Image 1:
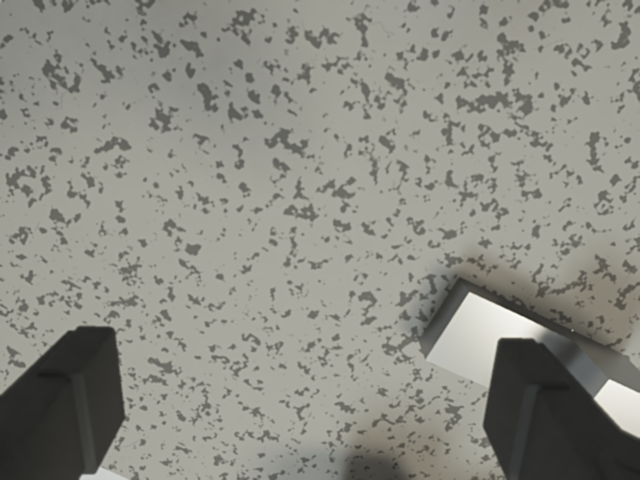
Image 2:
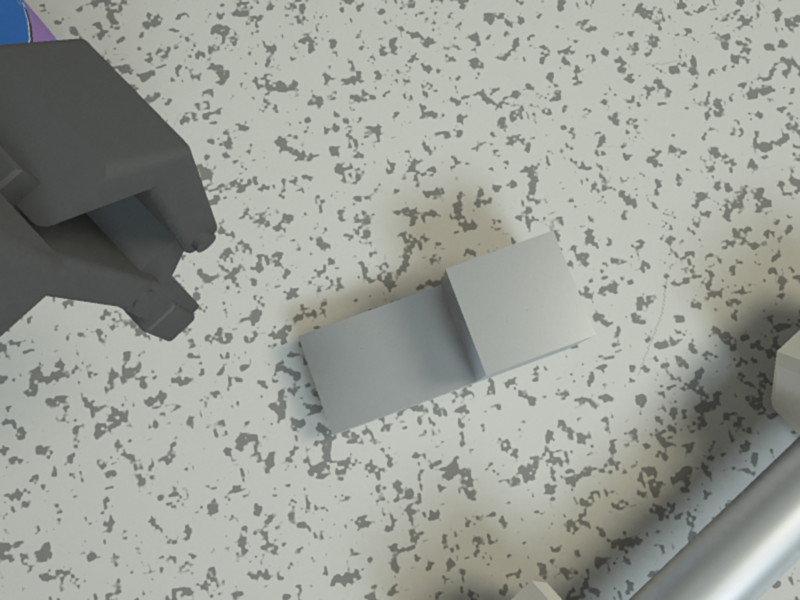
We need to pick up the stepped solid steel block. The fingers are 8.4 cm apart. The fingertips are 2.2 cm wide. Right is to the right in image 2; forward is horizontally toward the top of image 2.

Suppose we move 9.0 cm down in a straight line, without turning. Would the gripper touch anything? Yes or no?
No
